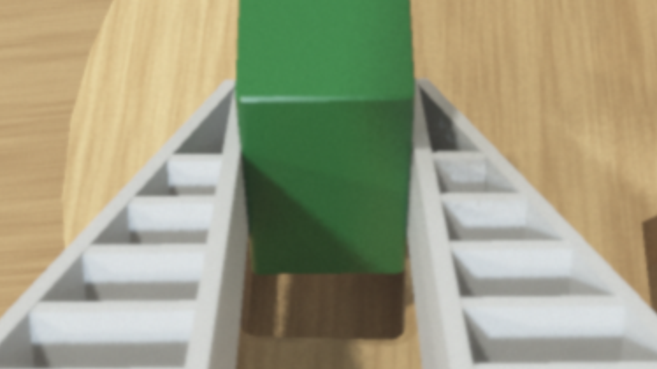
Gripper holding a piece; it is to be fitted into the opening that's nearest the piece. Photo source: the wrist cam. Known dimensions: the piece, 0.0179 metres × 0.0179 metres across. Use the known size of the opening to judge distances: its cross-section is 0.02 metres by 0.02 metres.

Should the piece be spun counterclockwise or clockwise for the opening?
Clockwise
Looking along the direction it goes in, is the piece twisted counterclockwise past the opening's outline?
Yes.
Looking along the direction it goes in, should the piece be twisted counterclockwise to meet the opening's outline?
No.
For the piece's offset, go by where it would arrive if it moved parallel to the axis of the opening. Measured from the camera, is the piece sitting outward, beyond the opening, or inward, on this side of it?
Outward
